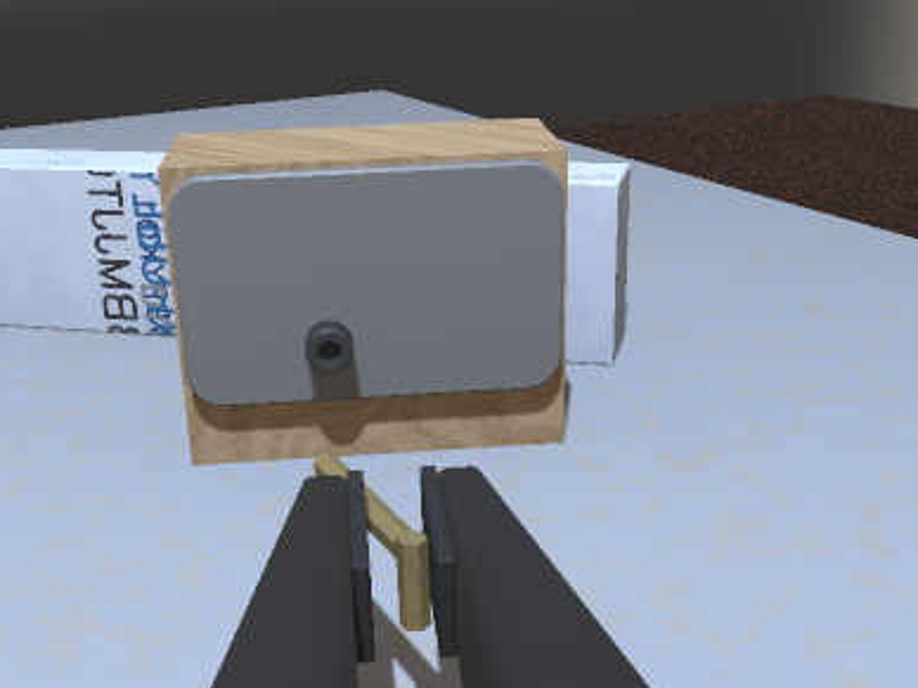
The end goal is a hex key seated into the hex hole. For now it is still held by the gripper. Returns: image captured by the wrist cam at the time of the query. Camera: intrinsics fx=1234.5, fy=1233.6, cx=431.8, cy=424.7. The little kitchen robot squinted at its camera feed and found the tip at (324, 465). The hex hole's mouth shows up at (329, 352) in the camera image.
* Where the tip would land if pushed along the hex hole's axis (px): (323, 341)

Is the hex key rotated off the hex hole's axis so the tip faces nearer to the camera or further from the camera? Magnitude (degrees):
1.4 degrees further

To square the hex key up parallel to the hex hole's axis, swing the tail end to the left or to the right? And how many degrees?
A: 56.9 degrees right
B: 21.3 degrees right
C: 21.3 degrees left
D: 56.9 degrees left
C
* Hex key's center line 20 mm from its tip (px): (376, 516)

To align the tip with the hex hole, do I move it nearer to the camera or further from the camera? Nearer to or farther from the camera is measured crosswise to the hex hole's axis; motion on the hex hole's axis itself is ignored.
Further

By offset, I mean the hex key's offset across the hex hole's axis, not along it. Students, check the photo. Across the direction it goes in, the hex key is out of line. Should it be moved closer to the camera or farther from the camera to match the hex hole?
Farther
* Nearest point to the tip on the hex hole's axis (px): (331, 479)
